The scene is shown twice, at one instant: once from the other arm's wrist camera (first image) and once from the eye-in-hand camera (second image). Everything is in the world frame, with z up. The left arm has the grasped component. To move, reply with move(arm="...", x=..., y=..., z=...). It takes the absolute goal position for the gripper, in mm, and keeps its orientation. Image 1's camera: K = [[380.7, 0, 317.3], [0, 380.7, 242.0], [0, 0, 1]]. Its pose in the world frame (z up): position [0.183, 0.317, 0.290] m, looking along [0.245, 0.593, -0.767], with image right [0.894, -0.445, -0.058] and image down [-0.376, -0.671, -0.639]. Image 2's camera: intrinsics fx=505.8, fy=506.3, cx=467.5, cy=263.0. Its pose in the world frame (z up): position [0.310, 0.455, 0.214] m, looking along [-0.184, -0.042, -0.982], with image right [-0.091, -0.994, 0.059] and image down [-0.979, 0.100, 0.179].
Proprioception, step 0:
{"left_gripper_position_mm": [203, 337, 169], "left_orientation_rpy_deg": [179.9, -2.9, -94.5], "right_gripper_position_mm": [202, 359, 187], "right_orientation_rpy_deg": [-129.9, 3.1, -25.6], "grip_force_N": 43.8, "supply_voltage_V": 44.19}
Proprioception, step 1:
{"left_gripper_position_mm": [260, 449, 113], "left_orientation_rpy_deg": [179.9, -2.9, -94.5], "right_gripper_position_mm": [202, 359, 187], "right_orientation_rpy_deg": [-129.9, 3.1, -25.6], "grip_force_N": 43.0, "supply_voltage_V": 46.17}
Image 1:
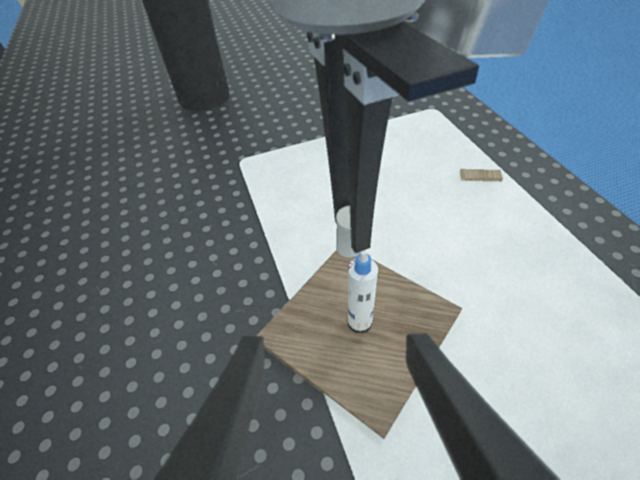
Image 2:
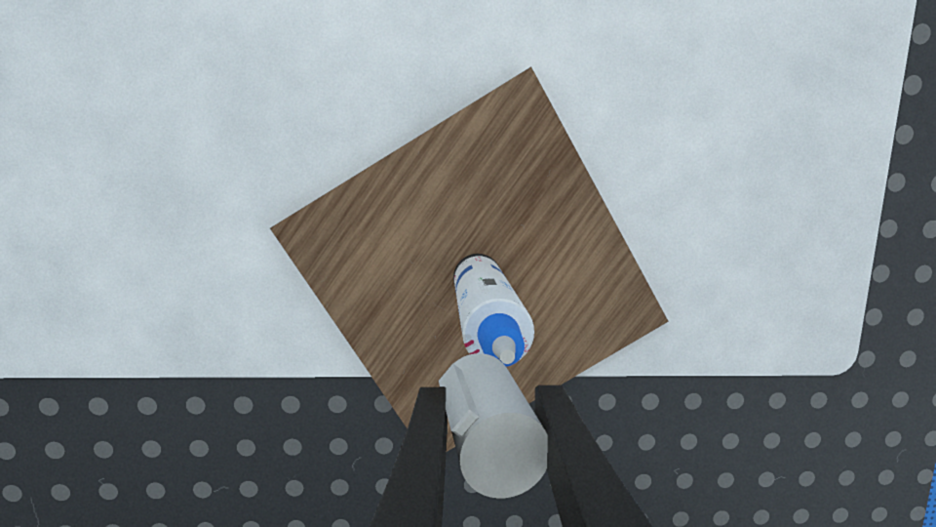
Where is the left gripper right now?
[260, 449, 113]

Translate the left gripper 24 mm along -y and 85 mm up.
move(arm="left", x=260, y=425, z=198)

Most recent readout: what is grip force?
43.0 N
